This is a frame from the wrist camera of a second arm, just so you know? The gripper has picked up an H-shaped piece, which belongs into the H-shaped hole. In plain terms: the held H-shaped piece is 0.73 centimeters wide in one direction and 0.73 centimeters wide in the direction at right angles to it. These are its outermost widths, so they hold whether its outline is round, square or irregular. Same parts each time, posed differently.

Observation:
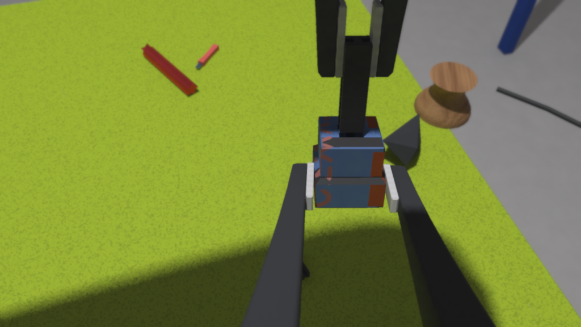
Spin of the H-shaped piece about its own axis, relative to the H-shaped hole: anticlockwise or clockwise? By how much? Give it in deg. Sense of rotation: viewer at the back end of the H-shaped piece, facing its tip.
0°
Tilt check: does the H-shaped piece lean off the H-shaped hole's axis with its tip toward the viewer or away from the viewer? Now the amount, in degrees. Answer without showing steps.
0°
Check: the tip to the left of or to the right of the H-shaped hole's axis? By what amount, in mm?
0.0 mm
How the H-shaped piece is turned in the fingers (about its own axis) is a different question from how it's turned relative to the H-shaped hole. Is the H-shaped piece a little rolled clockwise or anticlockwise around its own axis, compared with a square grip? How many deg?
0°
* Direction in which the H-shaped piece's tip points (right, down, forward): [0.01, 0.81, 0.59]

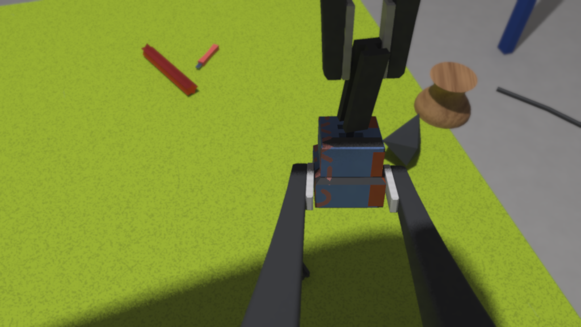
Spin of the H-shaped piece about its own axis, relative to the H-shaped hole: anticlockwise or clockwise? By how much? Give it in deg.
Anticlockwise, 17°
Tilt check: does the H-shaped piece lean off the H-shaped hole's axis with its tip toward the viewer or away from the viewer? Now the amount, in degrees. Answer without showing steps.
Away, 13°
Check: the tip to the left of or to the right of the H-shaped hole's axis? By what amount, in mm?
Right, 0.3 mm
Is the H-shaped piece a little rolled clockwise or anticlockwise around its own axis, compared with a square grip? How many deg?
Anticlockwise, 14°
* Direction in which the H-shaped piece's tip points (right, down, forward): [-0.09, 0.64, 0.76]

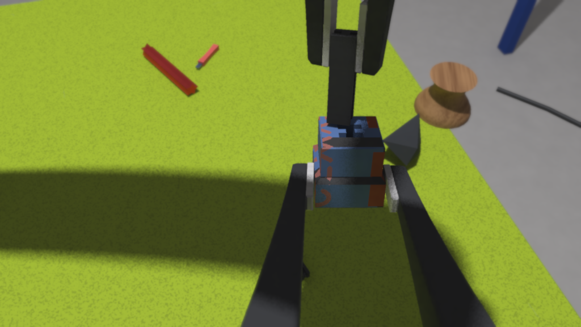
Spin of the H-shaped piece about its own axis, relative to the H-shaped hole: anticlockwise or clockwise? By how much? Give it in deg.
Clockwise, 16°
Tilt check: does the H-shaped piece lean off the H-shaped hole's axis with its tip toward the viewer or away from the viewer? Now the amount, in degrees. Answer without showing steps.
Toward, 4°
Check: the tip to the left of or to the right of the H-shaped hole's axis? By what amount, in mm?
Left, 3.5 mm
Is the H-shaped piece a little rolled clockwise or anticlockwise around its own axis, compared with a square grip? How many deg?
Anticlockwise, 9°
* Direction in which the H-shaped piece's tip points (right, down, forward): [0.00, 0.85, 0.52]

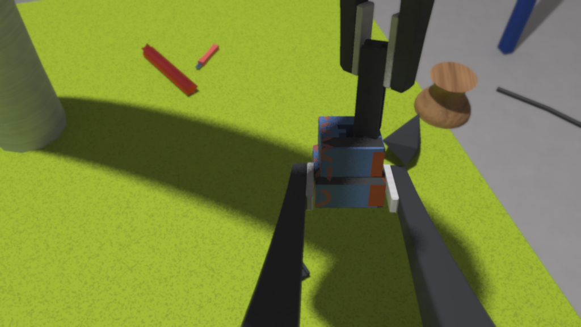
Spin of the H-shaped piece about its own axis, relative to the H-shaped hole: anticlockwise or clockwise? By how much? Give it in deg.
Clockwise, 20°
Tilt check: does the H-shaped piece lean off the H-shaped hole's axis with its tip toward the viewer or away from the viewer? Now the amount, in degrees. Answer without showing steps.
0°
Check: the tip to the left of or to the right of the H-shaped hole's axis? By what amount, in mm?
Right, 5.2 mm
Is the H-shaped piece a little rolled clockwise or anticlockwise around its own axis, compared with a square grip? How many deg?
Anticlockwise, 25°
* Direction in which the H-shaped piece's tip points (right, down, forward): [0.01, 0.81, 0.59]
